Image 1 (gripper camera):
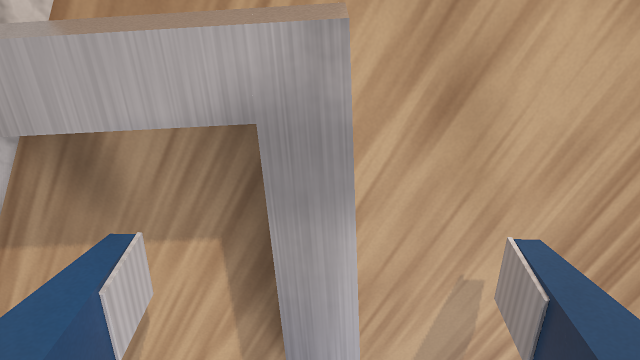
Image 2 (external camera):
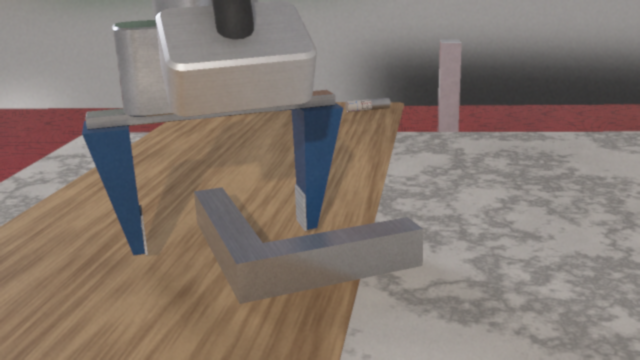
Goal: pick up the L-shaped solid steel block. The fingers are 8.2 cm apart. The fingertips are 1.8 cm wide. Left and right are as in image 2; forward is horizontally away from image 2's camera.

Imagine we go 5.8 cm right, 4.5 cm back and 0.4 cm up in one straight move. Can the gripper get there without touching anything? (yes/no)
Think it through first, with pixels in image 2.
Path of the gripper's tip: (226, 236) to (337, 265)
Height above the table: 0.9 cm to 1.3 cm
After 3.2 cm, a finger hits the L-shaped solid steel block at (370, 223).
Answer: no
